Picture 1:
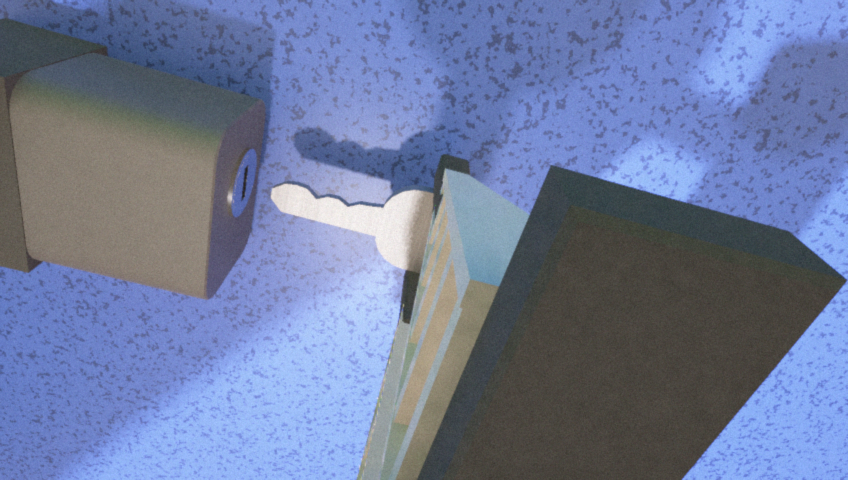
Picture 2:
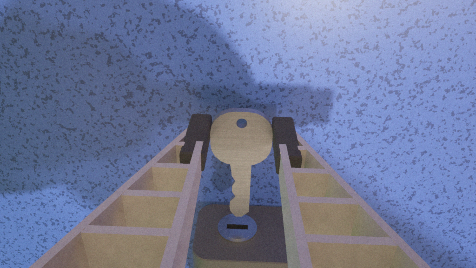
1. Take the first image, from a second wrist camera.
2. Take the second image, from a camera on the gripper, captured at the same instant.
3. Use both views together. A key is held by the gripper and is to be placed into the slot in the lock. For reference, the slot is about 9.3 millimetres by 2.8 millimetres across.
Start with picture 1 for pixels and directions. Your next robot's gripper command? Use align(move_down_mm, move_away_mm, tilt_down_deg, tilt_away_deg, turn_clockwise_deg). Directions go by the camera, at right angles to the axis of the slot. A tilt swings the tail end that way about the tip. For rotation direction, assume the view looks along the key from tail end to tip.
align(-0.2, -0.2, 0, 0, 0)
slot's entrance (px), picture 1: (244, 183)
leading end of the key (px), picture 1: (272, 191)
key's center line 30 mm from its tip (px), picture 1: (389, 222)
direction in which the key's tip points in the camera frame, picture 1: [-0.96, -0.25, -0.09]
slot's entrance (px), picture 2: (237, 226)
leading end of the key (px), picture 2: (238, 214)
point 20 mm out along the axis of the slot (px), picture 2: (238, 191)
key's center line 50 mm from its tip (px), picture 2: (242, 111)
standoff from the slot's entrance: 7 mm
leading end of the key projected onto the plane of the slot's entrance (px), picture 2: (238, 226)
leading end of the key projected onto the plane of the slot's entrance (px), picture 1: (244, 184)
